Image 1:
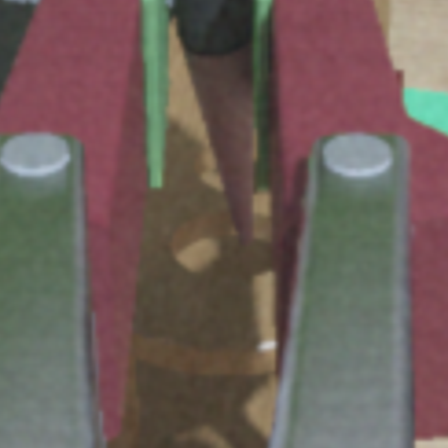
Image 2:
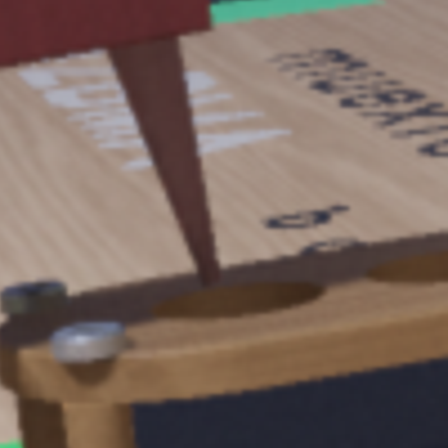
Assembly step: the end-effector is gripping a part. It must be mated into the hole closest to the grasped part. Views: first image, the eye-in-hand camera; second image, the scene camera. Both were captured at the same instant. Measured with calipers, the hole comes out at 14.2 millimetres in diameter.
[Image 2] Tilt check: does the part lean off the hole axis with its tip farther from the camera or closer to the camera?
closer
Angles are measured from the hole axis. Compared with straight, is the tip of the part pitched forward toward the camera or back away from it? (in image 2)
The tip is pitched forward toward the camera.
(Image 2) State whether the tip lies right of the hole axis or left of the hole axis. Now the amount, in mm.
left, 1.9 mm
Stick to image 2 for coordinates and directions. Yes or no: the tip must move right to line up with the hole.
yes
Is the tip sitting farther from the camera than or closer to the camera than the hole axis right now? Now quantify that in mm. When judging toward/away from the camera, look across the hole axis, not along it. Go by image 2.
closer, 2.3 mm
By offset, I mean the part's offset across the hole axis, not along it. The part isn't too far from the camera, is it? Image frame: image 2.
No, it isn't.
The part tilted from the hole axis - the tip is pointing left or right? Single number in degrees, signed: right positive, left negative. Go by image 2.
+10
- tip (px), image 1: [245, 241]
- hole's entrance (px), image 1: [232, 243]
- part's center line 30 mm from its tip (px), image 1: [215, 22]
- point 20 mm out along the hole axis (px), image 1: [232, 92]
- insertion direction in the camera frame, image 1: [0.00, 0.93, 0.36]
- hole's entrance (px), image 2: [238, 300]
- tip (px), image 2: [212, 283]
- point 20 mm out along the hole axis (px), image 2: [210, 53]
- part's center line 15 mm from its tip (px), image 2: [159, 101]
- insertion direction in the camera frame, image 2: [0.11, 0.99, 0.11]
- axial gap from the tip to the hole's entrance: 2.0 mm
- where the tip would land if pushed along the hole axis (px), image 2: [215, 308]
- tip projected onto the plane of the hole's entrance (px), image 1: [245, 255]
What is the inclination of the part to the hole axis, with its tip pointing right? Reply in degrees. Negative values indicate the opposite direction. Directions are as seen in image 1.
+6
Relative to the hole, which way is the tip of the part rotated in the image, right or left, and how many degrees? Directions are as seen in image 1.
Right, 6 degrees
